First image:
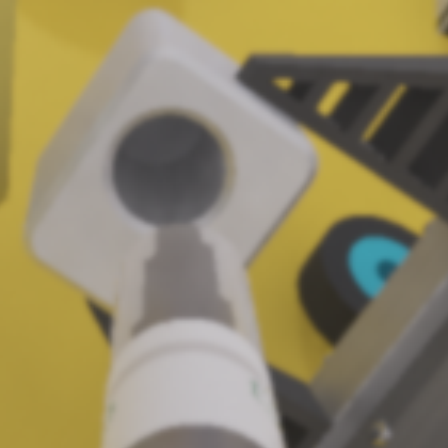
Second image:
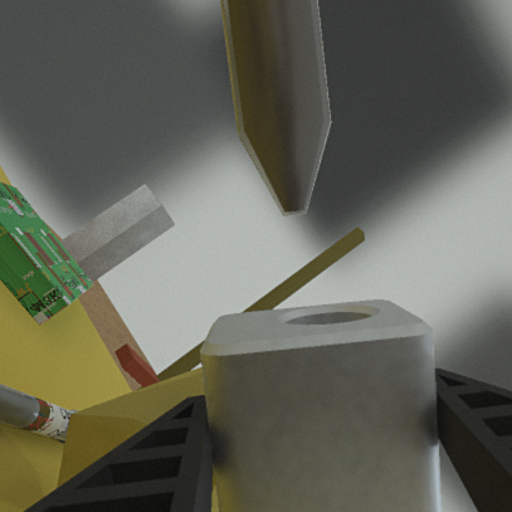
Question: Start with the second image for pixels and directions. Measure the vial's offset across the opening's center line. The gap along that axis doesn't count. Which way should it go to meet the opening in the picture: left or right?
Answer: Right
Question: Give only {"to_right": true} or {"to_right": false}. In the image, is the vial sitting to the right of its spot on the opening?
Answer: {"to_right": false}
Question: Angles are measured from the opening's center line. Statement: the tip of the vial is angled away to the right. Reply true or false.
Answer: true
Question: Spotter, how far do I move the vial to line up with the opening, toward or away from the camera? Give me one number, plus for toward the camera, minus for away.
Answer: -5.1 mm
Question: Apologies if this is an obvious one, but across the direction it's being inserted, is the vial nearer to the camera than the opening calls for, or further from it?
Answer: nearer
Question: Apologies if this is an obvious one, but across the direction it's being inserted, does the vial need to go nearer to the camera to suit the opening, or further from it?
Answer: further
